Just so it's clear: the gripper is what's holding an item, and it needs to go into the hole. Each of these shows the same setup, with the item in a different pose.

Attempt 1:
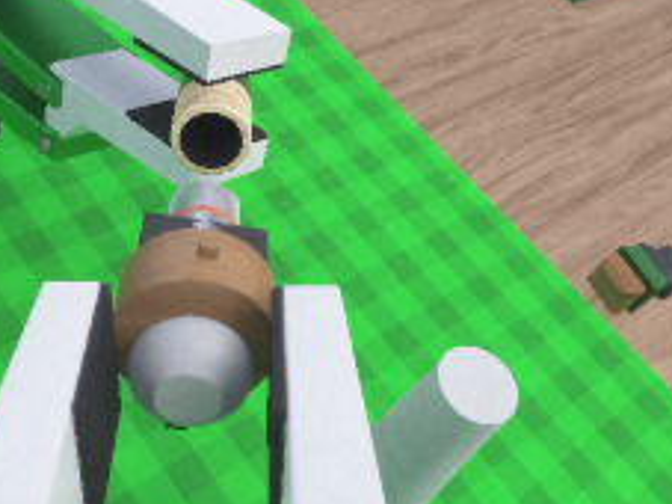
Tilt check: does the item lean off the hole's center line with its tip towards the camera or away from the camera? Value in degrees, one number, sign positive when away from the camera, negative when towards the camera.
0.0
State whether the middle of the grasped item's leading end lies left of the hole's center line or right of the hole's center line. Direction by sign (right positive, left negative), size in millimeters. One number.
0.0
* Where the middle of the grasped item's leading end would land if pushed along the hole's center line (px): (211, 141)

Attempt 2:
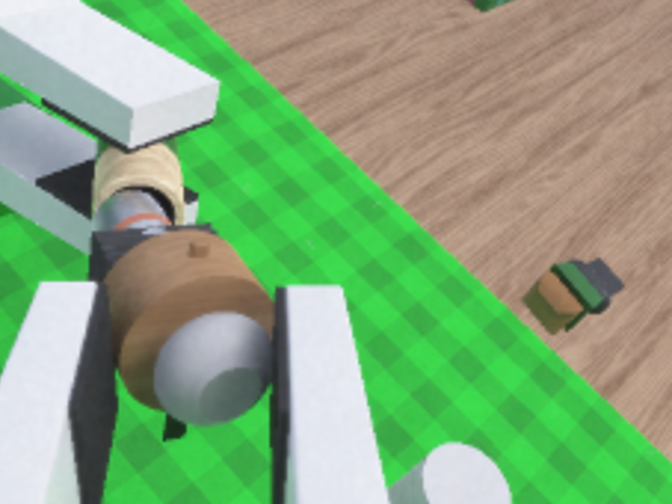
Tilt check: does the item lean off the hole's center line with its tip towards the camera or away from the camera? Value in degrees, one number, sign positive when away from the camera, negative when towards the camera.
1.6
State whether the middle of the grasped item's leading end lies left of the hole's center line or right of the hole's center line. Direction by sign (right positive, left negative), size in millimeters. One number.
-2.3
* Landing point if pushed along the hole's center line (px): (125, 214)

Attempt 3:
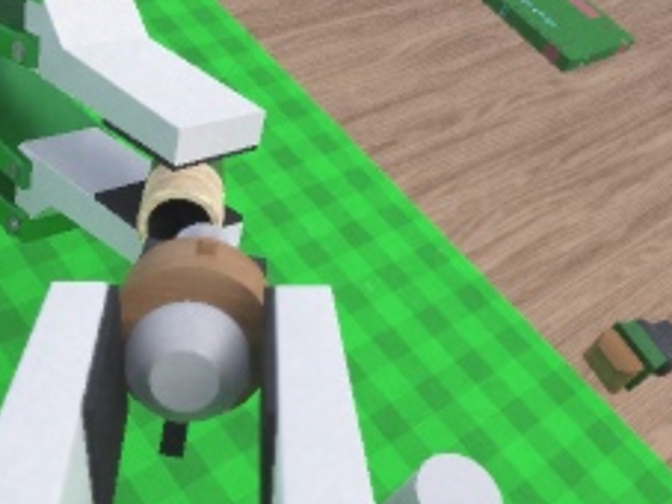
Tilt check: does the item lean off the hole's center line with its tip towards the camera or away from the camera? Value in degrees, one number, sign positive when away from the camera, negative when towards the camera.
10.9
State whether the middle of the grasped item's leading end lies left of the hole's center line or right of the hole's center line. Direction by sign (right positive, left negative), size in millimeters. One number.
5.1
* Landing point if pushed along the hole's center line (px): (207, 227)

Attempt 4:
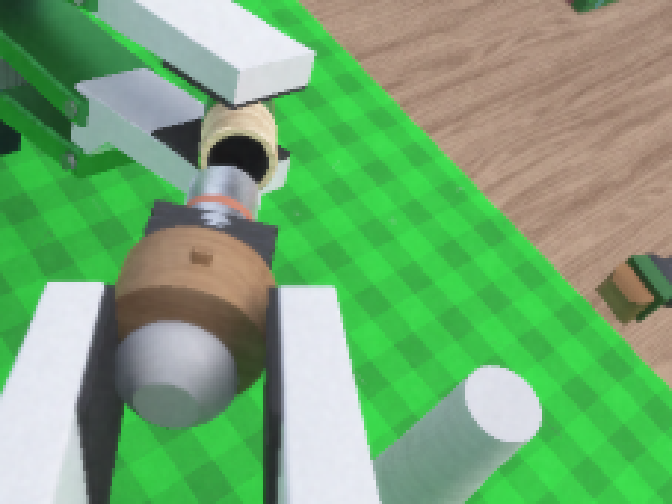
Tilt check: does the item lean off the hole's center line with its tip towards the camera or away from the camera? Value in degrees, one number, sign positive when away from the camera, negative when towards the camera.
-6.4
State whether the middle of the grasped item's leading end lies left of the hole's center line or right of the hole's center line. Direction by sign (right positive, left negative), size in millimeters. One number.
-2.2
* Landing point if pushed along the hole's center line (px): (229, 120)

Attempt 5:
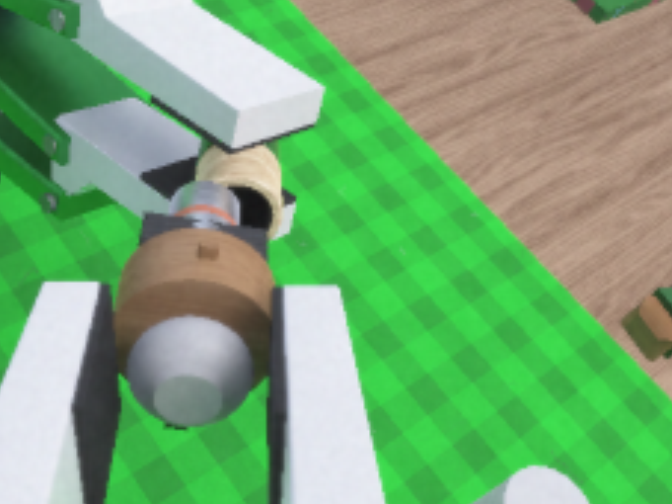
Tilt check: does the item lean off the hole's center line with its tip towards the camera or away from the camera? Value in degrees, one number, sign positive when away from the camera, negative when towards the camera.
0.0
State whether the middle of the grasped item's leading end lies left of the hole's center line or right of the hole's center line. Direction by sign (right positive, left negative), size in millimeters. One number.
-5.7
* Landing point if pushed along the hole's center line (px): (205, 204)

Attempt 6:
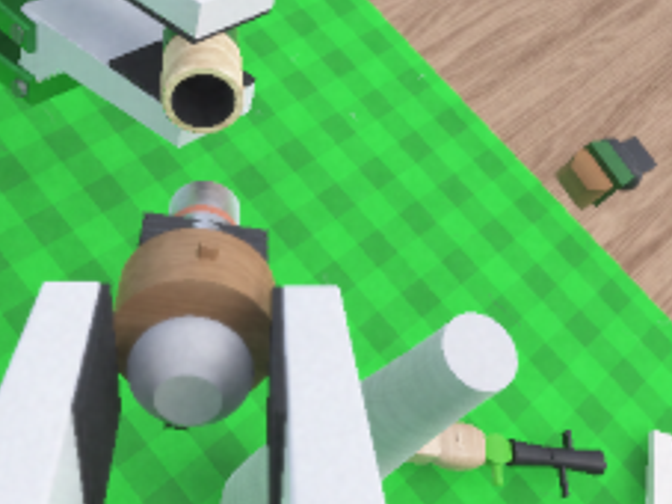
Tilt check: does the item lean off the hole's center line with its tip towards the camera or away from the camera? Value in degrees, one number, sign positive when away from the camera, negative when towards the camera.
9.5
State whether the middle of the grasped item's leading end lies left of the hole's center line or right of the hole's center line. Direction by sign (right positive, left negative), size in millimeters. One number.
-0.4
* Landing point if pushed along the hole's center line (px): (201, 118)

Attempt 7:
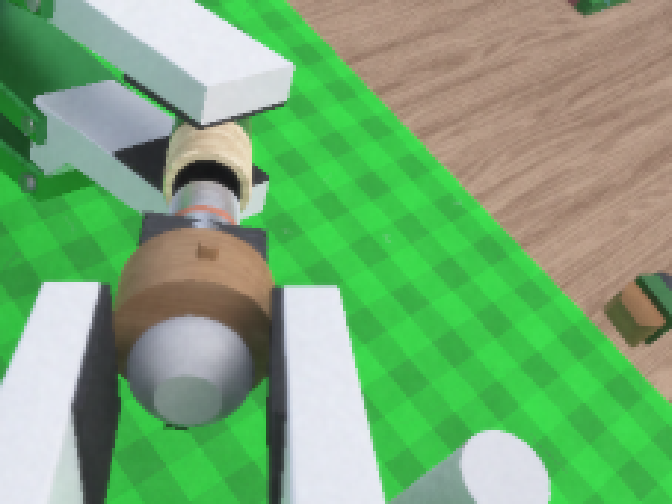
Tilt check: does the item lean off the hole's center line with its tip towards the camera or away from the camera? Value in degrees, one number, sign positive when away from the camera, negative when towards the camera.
0.0
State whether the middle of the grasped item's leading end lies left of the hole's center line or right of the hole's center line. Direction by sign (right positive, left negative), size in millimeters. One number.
0.0
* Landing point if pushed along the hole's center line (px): (206, 190)

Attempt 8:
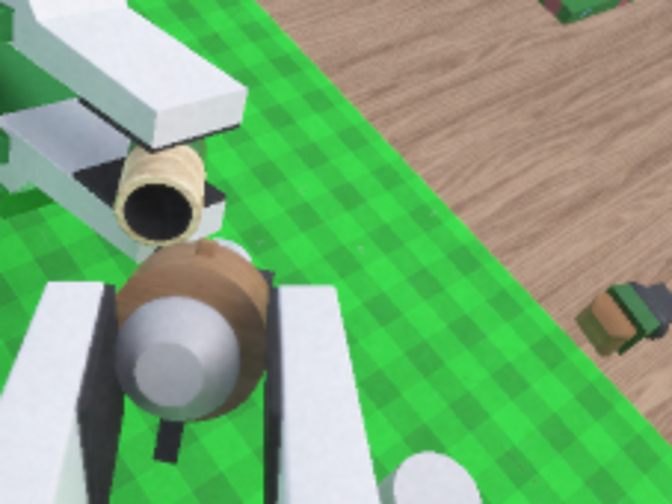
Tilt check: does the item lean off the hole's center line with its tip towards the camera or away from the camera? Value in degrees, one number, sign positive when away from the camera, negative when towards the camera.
18.9
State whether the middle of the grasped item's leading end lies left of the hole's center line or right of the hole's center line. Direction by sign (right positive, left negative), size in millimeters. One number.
12.3
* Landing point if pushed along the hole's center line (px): (221, 243)
